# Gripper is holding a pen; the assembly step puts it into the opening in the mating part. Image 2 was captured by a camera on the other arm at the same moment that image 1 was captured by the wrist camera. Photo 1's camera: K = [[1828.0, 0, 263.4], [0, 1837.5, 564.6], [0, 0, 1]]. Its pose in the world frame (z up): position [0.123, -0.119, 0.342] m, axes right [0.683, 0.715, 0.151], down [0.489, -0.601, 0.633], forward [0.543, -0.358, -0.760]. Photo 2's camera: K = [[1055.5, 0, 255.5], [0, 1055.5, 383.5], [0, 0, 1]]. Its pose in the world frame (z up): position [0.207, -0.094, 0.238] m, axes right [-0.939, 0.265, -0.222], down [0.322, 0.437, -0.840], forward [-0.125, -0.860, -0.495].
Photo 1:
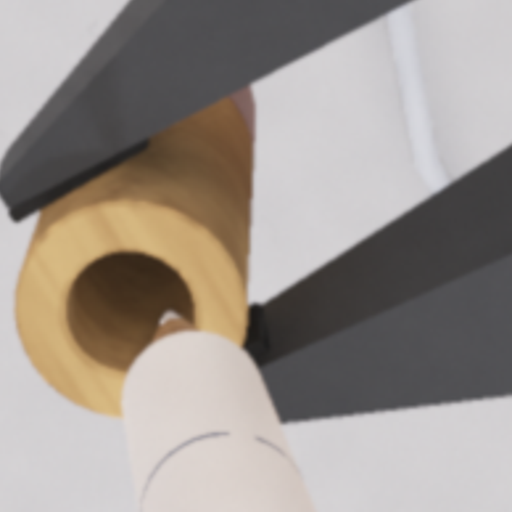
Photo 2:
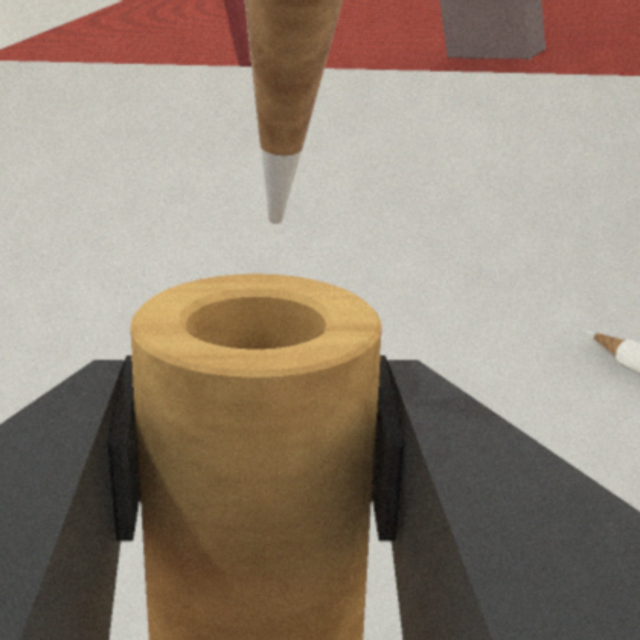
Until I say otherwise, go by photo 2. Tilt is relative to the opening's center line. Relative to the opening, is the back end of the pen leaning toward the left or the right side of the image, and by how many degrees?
Toward the right side, 3.6 degrees
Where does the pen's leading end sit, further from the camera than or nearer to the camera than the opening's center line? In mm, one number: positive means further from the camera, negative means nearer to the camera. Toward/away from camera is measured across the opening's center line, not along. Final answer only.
-5.7
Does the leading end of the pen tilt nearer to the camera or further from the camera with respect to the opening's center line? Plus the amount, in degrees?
10.4° further
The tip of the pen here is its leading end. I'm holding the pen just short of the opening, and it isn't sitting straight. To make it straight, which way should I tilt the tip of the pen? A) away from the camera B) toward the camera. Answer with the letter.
B
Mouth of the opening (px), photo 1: (130, 315)
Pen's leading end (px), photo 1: (170, 317)
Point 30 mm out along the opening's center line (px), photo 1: (101, 465)
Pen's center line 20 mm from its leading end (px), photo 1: (188, 384)
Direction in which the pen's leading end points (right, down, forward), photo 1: [-0.12, -0.37, 0.92]
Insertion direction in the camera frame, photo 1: [0.01, -0.50, 0.86]
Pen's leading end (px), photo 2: (275, 220)
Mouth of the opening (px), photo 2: (255, 317)
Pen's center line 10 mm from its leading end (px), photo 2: (285, 94)
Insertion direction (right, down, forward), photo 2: [0.00, 0.89, 0.45]
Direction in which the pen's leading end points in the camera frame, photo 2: [-0.06, 0.79, 0.60]
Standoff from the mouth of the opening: 10.4 mm
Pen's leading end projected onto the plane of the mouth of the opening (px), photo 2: (274, 345)
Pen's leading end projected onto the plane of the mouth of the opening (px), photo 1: (176, 273)
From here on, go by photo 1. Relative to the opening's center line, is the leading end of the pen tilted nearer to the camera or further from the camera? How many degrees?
9.3° further
